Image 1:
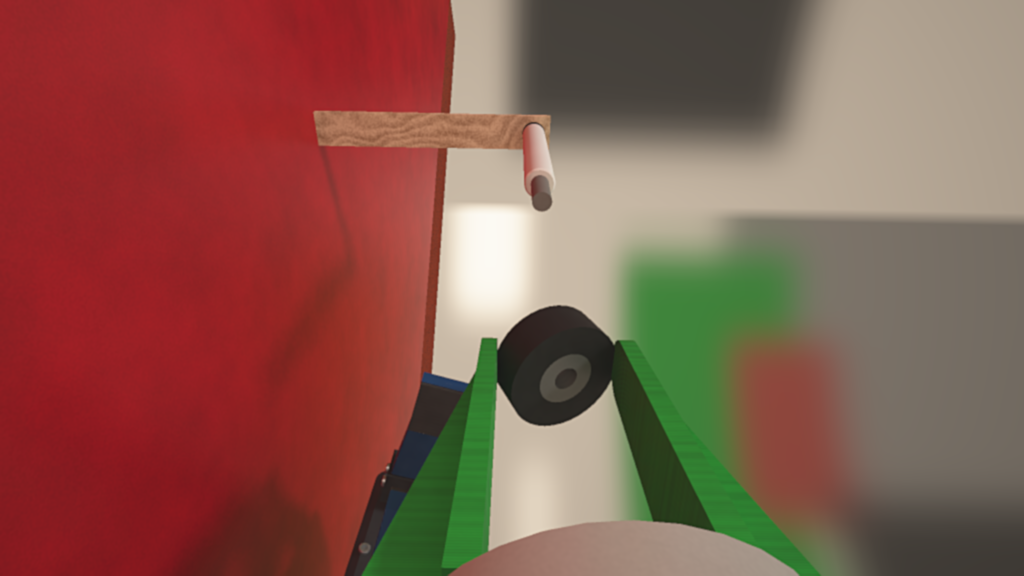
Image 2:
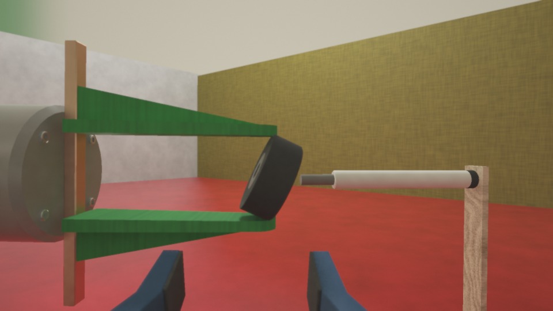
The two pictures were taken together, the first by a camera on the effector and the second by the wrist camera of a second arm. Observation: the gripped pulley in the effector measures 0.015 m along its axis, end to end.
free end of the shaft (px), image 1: (542, 202)
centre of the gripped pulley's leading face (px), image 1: (544, 353)
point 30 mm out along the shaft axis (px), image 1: (546, 236)
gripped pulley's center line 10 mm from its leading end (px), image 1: (558, 369)
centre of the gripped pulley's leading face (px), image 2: (285, 183)
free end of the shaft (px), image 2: (300, 179)
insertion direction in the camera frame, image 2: [0.99, 0.00, 0.11]
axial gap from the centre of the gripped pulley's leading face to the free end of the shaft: 16.5 mm
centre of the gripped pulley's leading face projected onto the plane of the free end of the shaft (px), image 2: (319, 183)
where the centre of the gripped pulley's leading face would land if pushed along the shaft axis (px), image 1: (542, 327)
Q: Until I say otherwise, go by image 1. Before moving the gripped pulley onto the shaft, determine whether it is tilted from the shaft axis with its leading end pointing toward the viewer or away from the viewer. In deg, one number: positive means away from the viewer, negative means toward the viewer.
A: -4
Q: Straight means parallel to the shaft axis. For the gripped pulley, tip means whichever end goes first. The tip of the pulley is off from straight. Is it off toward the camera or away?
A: toward
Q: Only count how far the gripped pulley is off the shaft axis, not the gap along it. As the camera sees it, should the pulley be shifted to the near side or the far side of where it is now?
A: the near side
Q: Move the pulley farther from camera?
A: No
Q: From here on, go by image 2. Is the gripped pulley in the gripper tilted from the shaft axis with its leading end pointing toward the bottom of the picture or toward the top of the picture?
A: down
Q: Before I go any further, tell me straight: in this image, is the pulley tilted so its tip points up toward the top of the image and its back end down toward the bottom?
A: No
